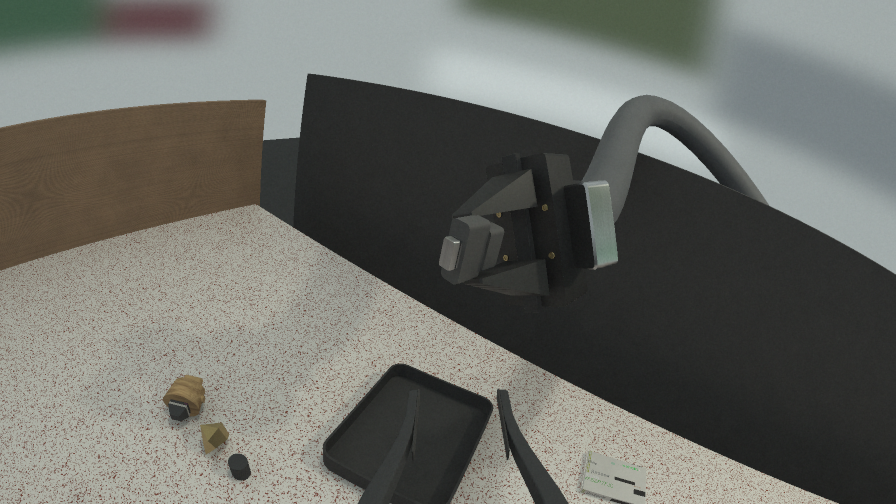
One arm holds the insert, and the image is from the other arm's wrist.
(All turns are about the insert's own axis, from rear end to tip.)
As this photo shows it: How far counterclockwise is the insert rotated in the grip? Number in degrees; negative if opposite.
-28
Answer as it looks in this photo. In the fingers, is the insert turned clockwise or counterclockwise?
clockwise
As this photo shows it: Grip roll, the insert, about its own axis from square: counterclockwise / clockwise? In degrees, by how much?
clockwise, 28°
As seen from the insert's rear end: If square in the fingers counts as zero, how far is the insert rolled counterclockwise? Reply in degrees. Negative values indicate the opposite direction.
28
